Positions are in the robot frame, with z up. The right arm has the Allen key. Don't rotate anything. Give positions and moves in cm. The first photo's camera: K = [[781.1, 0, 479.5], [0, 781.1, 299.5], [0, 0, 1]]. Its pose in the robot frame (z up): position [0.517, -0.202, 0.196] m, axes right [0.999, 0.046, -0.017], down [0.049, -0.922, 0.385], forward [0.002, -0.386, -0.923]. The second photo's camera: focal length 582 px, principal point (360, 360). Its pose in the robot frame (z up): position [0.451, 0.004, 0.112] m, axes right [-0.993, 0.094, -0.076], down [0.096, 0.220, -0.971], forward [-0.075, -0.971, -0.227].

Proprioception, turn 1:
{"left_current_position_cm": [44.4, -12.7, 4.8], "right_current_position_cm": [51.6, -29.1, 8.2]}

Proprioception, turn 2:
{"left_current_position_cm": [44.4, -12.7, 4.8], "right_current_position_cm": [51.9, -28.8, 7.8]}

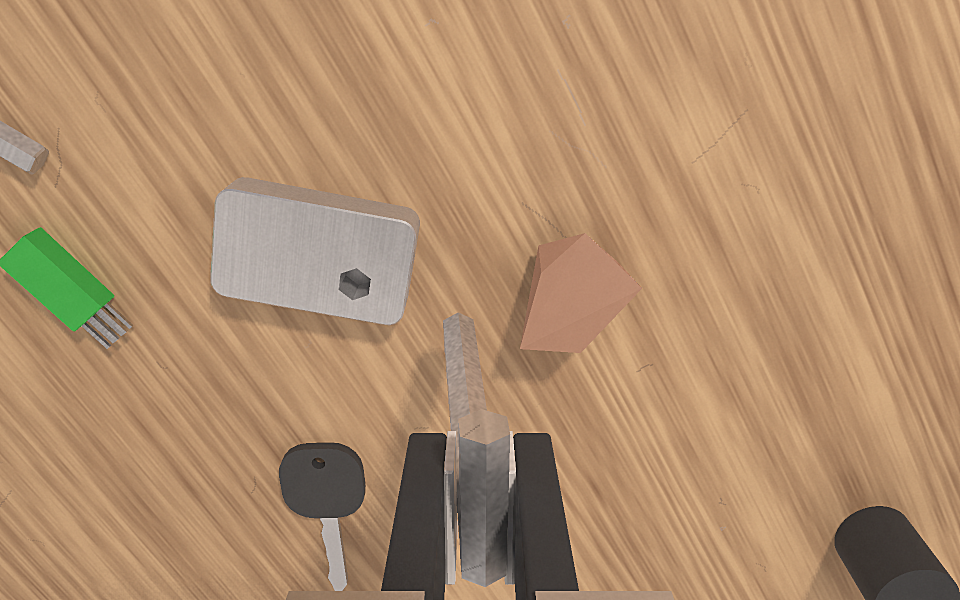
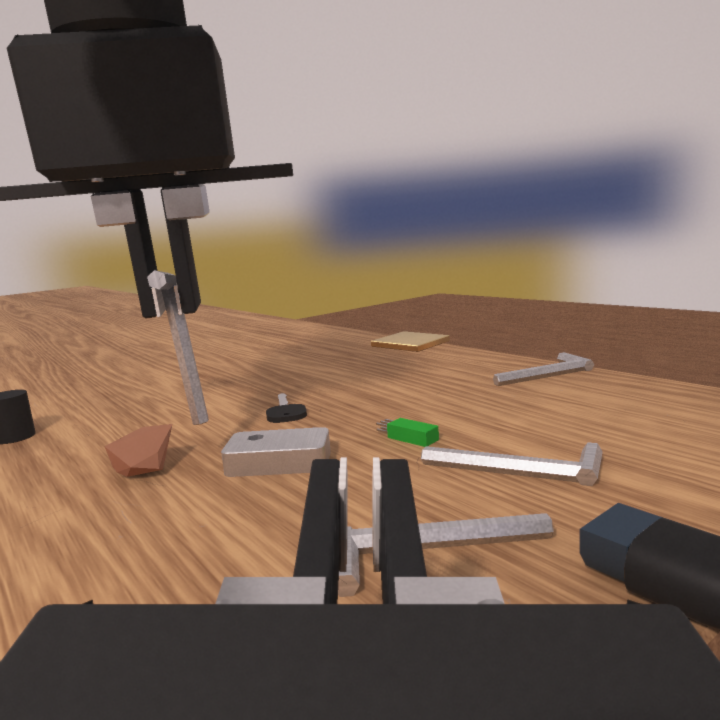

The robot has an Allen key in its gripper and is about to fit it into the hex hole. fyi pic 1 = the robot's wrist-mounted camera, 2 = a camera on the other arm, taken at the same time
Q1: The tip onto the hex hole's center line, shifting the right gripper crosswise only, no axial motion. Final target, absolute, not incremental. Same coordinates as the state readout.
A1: [49.2, -28.2, 7.8]
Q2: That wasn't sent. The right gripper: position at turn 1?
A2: [51.6, -29.1, 8.2]
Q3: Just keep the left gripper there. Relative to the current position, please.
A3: [0.0, 0.0, 0.0]
